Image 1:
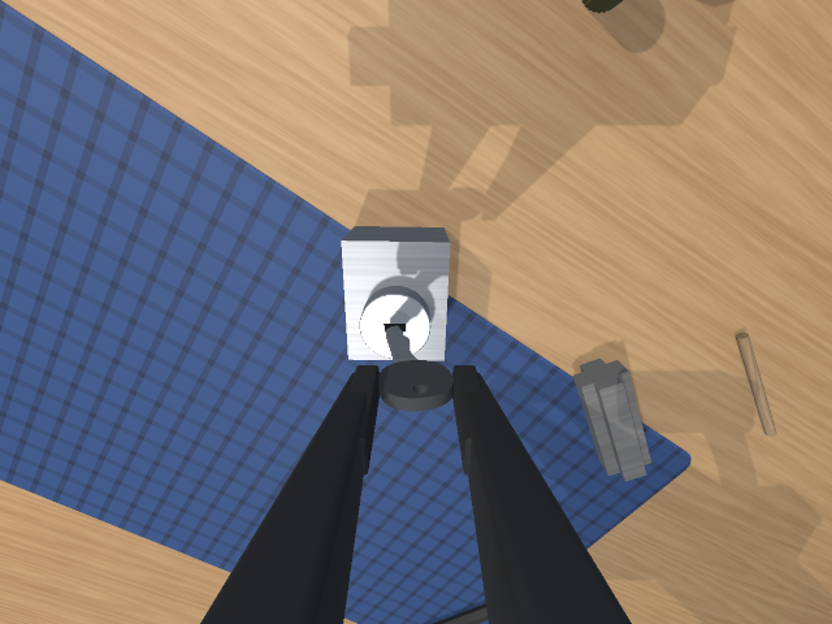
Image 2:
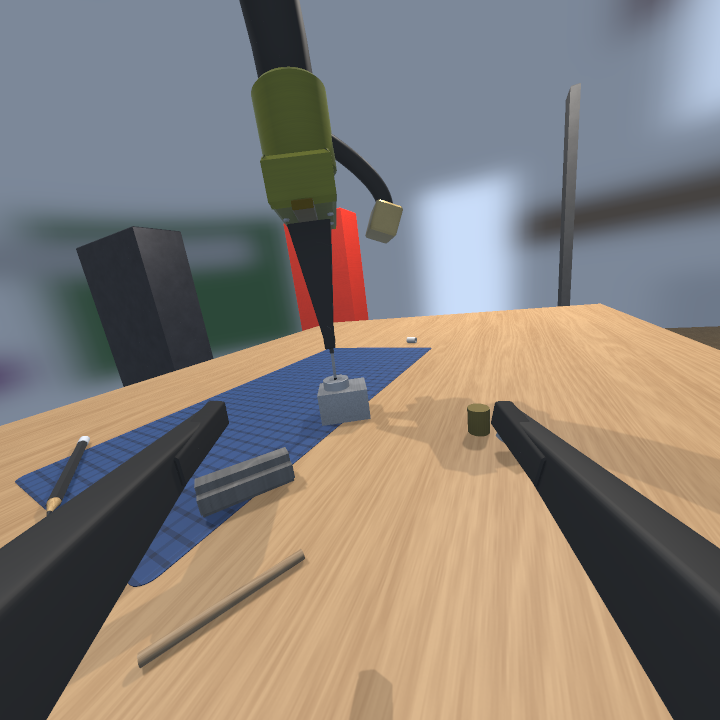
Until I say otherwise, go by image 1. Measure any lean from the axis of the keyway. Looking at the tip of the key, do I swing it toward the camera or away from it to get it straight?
Toward
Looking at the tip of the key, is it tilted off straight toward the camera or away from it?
Away
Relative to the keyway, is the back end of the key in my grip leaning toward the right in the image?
Yes
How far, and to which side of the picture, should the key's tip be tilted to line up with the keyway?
11° to the right
